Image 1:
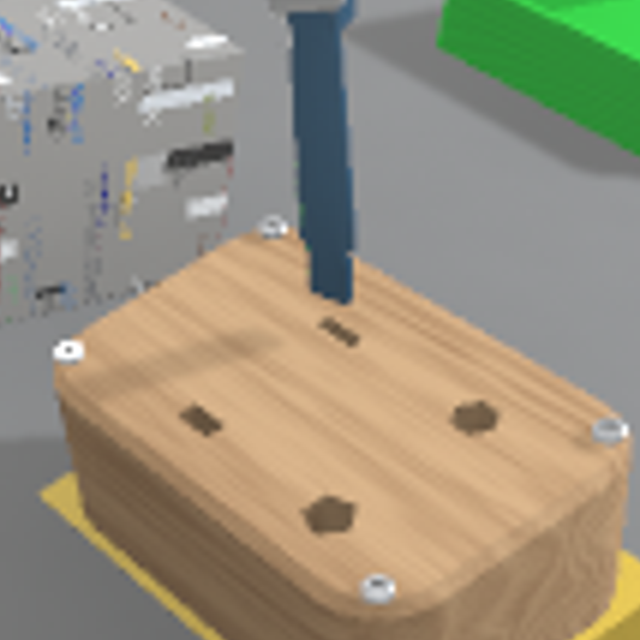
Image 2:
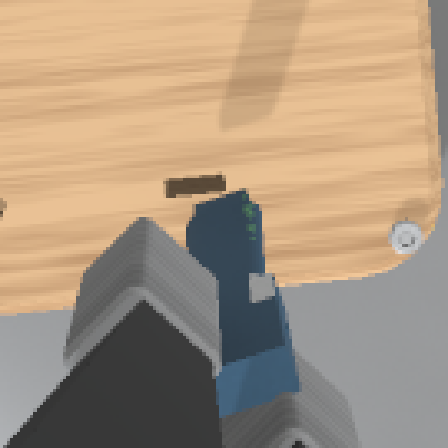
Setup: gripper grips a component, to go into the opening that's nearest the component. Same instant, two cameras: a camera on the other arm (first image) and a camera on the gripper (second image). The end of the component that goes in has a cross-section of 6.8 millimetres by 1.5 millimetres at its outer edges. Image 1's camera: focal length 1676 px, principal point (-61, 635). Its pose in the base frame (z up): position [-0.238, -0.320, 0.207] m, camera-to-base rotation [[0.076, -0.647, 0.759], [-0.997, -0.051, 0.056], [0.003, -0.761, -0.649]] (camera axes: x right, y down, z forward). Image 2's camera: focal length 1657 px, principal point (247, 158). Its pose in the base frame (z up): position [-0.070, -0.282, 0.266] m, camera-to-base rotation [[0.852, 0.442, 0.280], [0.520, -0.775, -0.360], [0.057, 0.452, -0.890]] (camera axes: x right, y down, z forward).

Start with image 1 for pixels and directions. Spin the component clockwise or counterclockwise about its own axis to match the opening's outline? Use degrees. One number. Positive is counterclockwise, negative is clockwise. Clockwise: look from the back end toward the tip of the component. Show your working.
Across its tip, its midline runs from (312, 290) to (350, 304)
Matched to the opening, that would run from (315, 287) to (347, 306)
So it's rolled about 13° counterclockwise
Answer: -13

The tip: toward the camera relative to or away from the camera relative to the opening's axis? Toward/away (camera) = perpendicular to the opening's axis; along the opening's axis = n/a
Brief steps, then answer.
Image 1: tip at (331, 297), opening at (339, 331)
Image 2: tip at (221, 201), opening at (194, 185)
Let g be the gap along the axis, d the offset away from image 1's camera, and s the offset to the right in image 1
s ≈ -0.9 mm
In image 1 it looks 5.2 mm out along the axis: 0.77 g + 0.64 d = 5.2
In image 2 it looks 3.4 mm across the axis (right is positive): 0.83 d - 0.56 s = 3.4
Solving: g = 3.9 mm, d = 3.5 mm
Answer: Away

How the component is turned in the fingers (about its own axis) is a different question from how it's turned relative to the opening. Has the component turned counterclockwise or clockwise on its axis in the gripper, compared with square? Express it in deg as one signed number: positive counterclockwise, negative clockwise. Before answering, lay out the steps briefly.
Across its tip, its midline runs from (312, 290) to (350, 304)
Square in the fingers, that would run from (308, 296) to (354, 297)
So it's rolled about 28° clockwise
Answer: -28
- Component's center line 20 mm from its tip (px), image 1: (324, 183)
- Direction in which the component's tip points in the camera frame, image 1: [0.22, 0.64, 0.73]
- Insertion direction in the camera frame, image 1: [0.22, 0.64, 0.73]
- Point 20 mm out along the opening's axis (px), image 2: (194, 223)
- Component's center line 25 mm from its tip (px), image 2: (225, 253)
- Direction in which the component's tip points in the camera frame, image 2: [-0.03, -0.20, 0.98]
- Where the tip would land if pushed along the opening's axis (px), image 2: (221, 194)
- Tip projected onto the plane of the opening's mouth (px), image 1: (332, 317)

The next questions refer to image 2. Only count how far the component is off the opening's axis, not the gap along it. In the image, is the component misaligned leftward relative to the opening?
No

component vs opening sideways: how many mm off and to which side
3.4 mm, right
